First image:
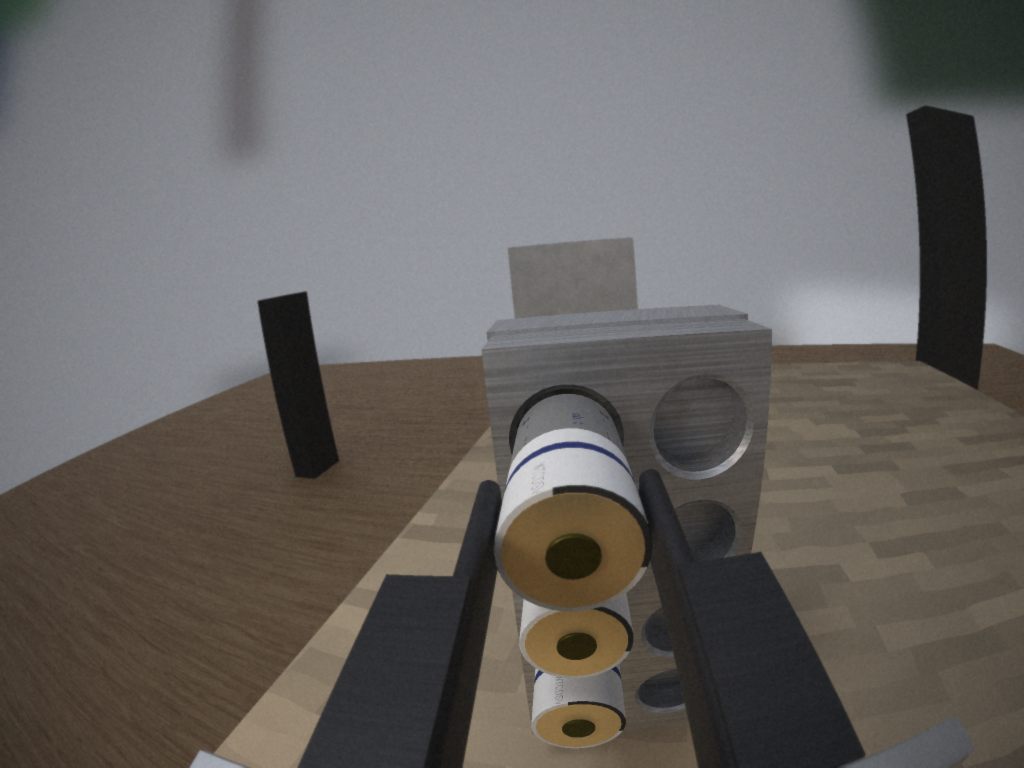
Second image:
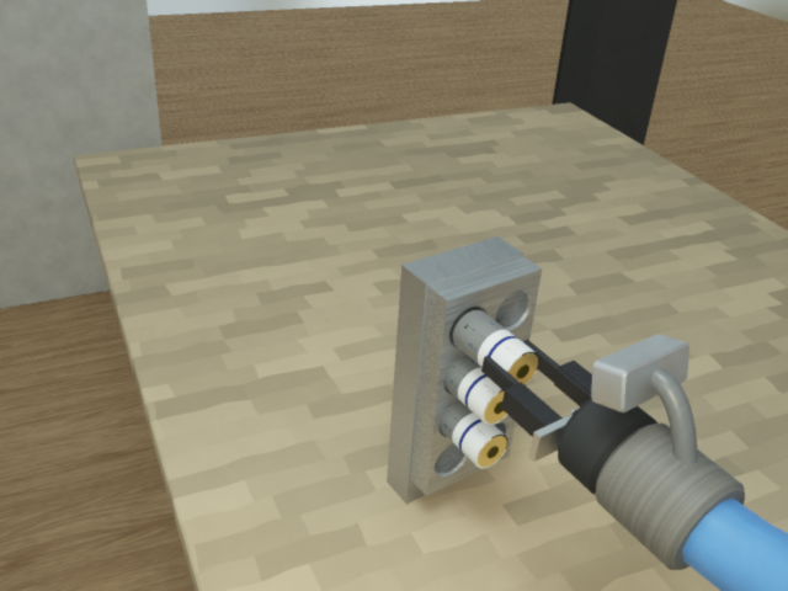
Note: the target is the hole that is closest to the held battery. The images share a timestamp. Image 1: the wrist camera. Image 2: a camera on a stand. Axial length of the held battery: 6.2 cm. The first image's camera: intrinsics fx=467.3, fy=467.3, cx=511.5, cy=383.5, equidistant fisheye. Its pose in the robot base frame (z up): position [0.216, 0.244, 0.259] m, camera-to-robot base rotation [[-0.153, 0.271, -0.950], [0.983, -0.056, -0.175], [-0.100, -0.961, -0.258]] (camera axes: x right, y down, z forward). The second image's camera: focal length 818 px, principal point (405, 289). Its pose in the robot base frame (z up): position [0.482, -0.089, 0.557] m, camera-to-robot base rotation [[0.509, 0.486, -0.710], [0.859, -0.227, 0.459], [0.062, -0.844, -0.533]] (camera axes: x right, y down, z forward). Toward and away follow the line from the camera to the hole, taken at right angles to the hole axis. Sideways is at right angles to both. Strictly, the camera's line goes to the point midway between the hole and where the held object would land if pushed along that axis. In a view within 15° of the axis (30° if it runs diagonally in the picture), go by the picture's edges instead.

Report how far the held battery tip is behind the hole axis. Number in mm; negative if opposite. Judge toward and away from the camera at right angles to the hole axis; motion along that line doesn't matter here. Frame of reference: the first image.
0.3

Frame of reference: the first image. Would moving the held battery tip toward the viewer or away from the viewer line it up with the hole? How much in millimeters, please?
Toward, 0.3 mm
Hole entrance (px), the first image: (566, 440)
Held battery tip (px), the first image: (567, 442)
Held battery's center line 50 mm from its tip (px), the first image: (571, 526)
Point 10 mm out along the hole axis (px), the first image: (567, 452)
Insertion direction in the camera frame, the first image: [0.09, -0.27, 0.96]
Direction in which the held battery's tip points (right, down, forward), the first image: [0.09, -0.27, 0.96]
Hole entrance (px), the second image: (468, 327)
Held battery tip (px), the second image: (469, 328)
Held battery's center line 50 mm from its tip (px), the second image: (512, 363)
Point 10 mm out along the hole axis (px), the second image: (476, 334)
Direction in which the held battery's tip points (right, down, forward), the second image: [-0.57, -0.47, 0.68]
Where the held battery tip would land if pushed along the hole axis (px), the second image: (468, 327)
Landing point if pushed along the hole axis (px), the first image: (566, 440)
